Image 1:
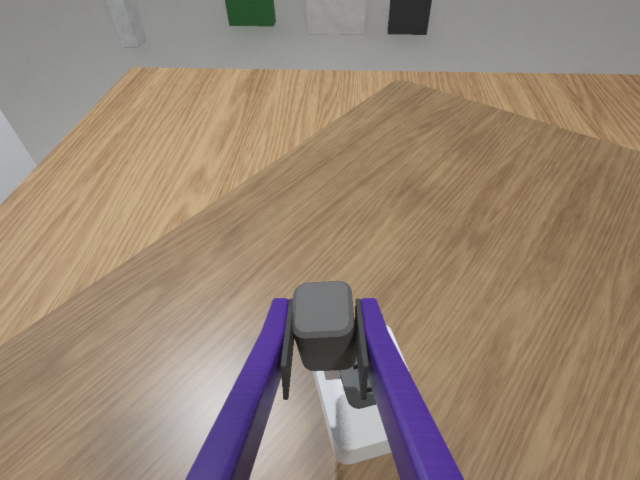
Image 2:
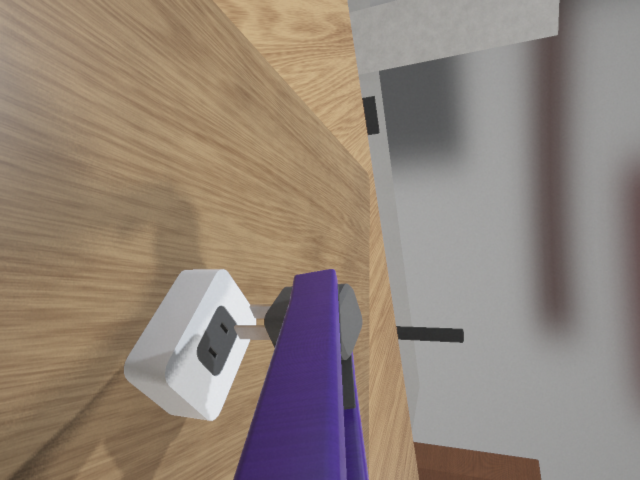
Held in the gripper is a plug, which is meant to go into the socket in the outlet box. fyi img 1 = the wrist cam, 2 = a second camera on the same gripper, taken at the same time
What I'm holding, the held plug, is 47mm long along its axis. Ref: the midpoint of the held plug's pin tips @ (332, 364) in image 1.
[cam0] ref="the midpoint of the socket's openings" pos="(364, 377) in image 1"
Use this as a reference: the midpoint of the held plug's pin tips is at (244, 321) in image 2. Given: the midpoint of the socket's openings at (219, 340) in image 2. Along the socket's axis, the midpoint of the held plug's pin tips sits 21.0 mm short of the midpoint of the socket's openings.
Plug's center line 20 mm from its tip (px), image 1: (328, 342)
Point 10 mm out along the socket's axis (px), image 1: (365, 367)
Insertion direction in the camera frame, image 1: [0.02, 0.68, 0.73]
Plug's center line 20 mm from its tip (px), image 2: (286, 321)
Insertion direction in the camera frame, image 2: [-0.93, 0.03, 0.37]
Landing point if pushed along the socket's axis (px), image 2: (202, 319)
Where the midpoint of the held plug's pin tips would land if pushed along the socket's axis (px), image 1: (333, 385)
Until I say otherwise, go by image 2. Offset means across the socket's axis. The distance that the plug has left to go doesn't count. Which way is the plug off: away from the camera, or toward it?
toward
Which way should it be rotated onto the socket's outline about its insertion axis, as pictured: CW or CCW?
CCW
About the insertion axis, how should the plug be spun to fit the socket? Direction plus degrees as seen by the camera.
CCW 14.6°
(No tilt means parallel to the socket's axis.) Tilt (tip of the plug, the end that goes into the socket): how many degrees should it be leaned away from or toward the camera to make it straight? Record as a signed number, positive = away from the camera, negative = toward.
-4.3°
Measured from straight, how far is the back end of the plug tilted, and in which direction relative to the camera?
4.3°, toward the camera
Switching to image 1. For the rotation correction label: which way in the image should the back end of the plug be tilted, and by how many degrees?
Right, 4.3°
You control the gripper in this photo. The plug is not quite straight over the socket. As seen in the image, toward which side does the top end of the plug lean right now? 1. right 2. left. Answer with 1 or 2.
2
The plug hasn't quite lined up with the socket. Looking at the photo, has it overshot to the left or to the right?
It has overshot to the left.
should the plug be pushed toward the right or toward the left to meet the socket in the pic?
toward the right
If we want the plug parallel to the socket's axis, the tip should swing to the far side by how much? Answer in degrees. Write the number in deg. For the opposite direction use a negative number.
-2.1
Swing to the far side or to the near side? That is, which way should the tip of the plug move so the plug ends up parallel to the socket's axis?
Near side
